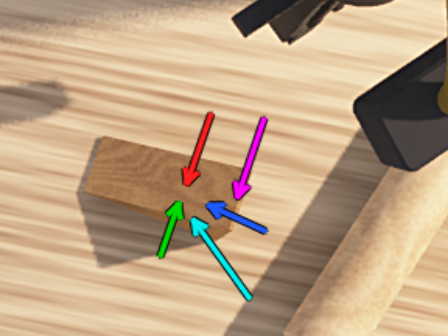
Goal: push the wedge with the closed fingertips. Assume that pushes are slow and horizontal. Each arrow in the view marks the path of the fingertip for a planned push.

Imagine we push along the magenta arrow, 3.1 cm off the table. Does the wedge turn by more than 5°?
Yes.

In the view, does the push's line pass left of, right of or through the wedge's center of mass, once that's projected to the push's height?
Right of it

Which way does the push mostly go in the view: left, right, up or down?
down

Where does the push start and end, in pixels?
From (263, 119) to (237, 196)
